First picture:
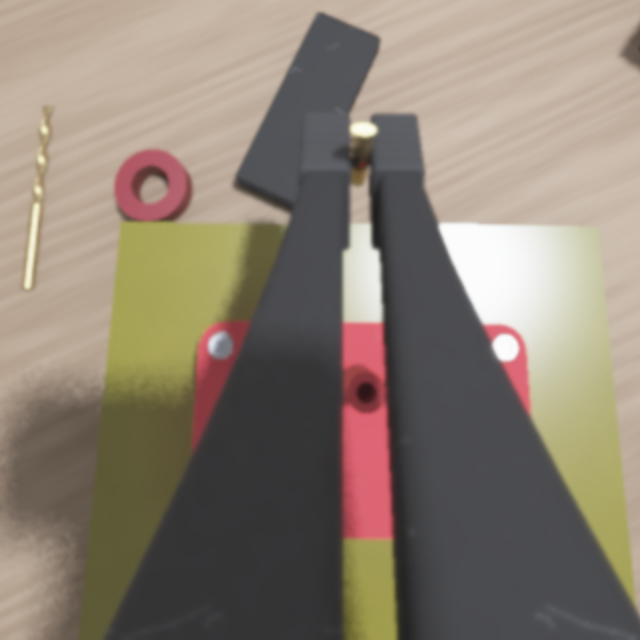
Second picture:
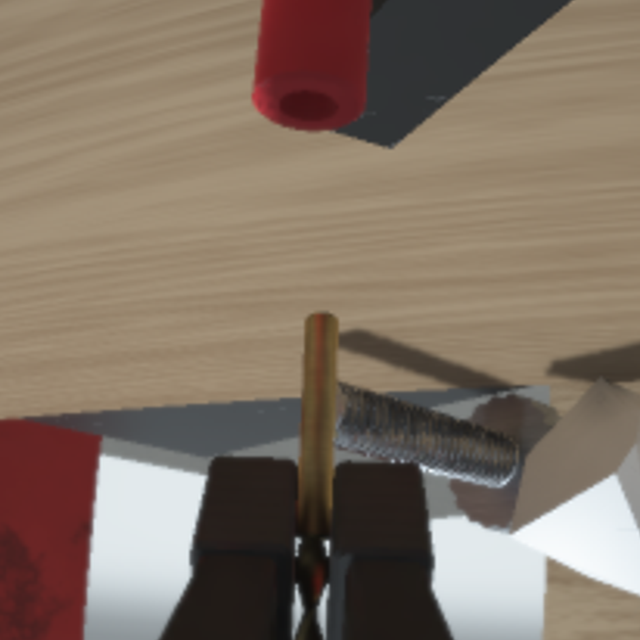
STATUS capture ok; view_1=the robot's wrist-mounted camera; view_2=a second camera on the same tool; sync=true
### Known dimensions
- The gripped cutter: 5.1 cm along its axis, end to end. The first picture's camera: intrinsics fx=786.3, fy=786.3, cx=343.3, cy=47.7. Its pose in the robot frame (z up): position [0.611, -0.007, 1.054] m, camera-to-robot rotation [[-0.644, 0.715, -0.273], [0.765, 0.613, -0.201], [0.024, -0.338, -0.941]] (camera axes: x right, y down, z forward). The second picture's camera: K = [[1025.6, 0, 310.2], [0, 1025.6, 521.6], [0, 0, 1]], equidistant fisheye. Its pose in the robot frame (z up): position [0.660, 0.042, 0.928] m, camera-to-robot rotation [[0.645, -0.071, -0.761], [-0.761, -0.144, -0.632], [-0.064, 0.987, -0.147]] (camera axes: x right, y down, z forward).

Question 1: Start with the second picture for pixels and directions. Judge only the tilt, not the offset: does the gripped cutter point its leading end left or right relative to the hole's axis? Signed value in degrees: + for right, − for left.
-1
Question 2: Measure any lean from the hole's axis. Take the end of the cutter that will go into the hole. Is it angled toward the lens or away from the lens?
Away from the lens
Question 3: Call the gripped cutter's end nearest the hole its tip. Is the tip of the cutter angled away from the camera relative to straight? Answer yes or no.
yes
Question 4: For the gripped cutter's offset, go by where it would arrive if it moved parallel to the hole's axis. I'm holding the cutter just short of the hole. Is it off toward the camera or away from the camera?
It's off away from the camera.
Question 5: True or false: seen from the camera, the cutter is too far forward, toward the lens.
False
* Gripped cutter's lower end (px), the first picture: [357, 179]
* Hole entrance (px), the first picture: [366, 392]
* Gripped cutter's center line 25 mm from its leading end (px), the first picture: [359, 159]
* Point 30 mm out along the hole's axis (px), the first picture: [376, 407]
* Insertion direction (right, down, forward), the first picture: [-0.02, 0.34, 0.94]
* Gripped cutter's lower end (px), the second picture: [322, 317]
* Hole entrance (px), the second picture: [308, 106]
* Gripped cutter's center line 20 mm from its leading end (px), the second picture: [314, 508]
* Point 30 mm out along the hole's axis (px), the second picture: [274, 564]
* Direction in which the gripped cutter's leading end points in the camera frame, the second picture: [0.04, -0.98, 0.19]
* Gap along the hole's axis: 0 mm
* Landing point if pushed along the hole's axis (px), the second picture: [322, 315]
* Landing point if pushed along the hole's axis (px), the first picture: [357, 179]
